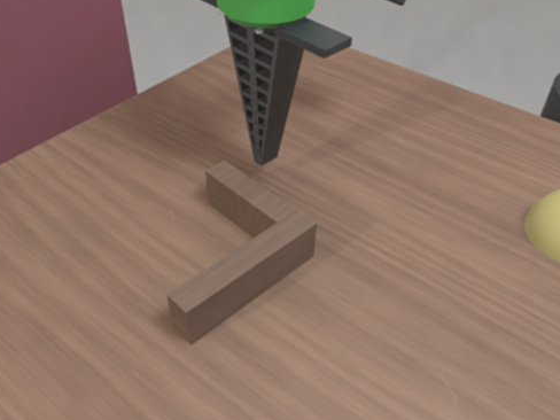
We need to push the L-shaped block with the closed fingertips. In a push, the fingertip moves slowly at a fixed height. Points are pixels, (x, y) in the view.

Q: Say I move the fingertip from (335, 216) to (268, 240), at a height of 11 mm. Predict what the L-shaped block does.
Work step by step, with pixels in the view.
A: In the view, it goes mostly left.
The center of mass is at (248, 244).
The push's line passes through the center of mass.
Pushing left, through the center of mass, slides it with almost no turn.
Answer: It slides along with almost no turn.
